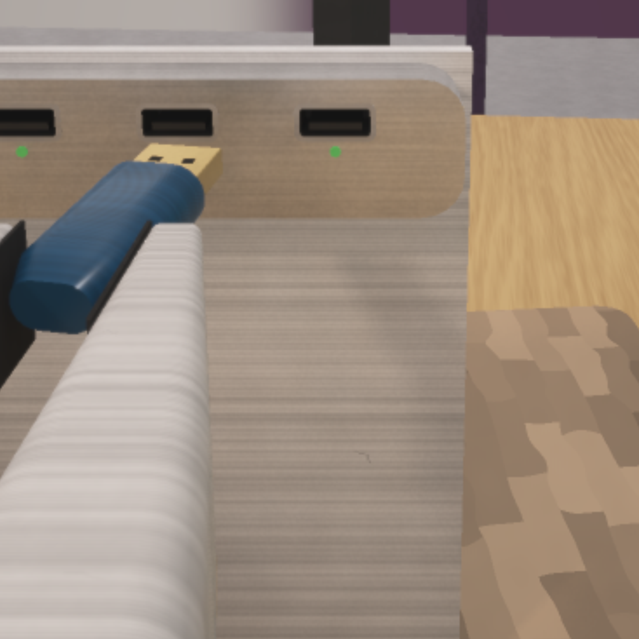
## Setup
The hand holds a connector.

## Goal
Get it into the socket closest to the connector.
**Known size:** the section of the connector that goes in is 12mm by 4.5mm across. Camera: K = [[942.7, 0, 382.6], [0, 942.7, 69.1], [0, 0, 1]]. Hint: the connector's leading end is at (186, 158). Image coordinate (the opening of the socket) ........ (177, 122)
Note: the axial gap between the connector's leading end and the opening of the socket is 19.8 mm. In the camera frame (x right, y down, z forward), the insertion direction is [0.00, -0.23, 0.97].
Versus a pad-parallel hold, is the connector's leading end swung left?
no
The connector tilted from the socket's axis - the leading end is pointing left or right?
right
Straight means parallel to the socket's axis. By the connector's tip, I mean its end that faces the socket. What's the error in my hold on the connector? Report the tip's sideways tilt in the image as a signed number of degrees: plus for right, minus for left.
10.2°
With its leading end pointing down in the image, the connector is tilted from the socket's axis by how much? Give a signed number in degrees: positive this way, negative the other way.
-5.3
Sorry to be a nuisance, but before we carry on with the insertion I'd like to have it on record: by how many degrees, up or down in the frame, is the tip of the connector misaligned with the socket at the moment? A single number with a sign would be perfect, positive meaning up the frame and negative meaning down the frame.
+5.3°
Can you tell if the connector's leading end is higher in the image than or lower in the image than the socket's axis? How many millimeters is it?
0 mm
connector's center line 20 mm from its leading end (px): (133, 216)
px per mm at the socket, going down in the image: 5.3
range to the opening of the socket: 17.4 cm
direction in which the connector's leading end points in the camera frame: [0.18, -0.32, 0.93]
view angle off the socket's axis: 20.7°
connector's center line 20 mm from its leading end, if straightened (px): (157, 205)
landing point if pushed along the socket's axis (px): (209, 122)
